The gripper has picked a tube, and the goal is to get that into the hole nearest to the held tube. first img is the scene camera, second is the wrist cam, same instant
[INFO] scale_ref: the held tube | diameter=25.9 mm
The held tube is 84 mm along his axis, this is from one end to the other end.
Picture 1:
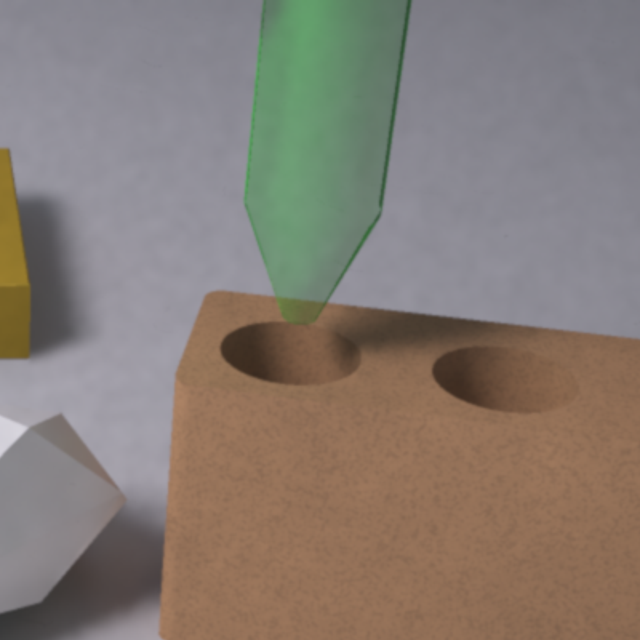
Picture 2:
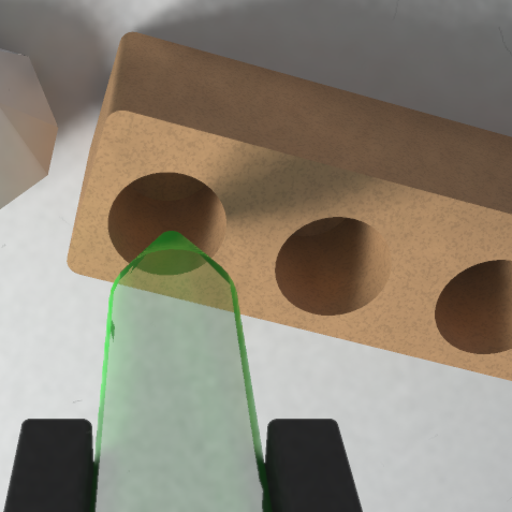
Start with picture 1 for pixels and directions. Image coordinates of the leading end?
[299, 317]
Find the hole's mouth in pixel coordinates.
[290, 352]
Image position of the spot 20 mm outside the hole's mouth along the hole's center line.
[300, 258]
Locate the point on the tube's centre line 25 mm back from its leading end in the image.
[313, 197]
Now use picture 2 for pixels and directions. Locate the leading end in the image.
[171, 243]
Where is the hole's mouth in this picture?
[167, 225]
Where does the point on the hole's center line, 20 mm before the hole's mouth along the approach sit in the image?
[167, 273]
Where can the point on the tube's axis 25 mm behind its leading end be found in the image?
[173, 309]
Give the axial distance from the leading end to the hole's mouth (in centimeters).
0.76
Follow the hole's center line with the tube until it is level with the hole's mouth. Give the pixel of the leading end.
[171, 226]
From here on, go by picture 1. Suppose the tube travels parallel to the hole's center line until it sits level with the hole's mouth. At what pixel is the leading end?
[295, 352]
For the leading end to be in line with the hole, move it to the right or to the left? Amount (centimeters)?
0.10 cm left
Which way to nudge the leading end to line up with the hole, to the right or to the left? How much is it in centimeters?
0.10 cm left
